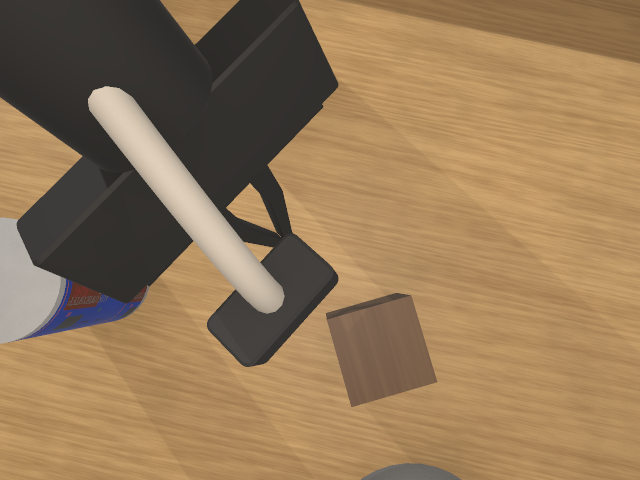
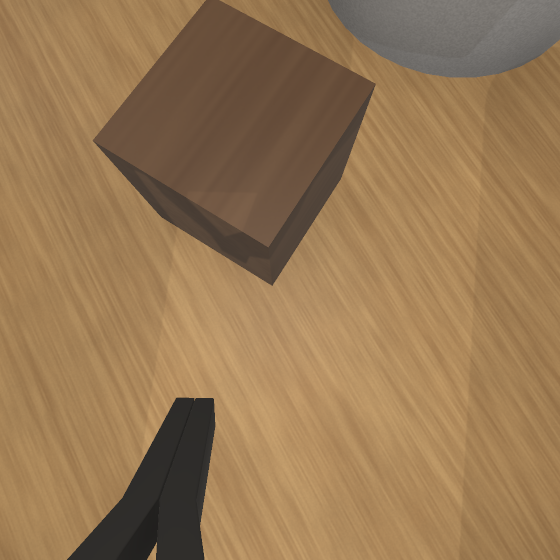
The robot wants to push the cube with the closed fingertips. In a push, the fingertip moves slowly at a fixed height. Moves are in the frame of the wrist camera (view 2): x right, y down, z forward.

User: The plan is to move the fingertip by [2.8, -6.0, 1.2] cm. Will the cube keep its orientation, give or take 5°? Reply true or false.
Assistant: false

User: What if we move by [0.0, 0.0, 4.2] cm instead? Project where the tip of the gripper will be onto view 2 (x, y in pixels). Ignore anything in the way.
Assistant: [221, 371]

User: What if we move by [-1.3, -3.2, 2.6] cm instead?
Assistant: [177, 290]

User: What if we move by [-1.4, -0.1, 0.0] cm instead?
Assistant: [143, 408]

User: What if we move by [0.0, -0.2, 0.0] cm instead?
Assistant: [195, 404]

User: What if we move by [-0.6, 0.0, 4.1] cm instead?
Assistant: [205, 372]
